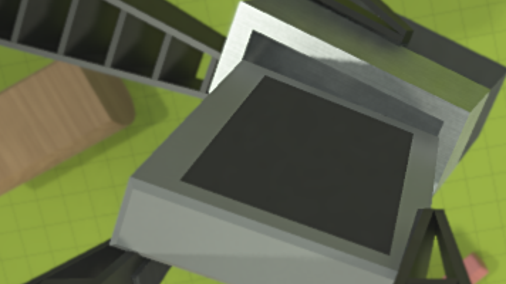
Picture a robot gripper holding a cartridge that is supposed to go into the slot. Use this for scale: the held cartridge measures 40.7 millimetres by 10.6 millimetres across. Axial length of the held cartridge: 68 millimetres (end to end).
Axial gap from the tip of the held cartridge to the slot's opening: 0.39 cm
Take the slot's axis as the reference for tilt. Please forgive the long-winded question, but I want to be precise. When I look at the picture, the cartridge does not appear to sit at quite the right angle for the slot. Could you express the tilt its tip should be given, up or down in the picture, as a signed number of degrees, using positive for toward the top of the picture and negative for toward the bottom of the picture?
-5.4°
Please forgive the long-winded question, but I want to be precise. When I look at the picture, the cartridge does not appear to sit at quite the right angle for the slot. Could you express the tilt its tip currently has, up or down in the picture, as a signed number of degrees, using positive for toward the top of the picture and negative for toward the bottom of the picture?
+5.4°
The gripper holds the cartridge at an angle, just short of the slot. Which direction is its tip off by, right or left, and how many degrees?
Left, 9.5 degrees
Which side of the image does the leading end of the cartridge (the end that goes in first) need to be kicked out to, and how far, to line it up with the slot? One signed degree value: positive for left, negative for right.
-9.5°
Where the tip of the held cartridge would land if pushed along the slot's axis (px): (341, 117)
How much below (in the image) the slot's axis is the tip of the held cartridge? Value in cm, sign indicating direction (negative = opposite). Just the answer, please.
0.31
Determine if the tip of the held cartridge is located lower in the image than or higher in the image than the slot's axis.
Lower
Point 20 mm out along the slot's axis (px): (305, 122)
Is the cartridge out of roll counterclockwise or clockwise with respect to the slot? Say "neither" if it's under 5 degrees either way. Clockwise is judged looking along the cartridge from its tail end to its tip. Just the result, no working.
neither
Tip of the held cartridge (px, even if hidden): (335, 121)
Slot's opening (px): (338, 102)
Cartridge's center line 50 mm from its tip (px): (291, 216)
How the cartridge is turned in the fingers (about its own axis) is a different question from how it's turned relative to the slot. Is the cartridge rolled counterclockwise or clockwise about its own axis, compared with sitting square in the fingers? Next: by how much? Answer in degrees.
Clockwise, 24.4 degrees
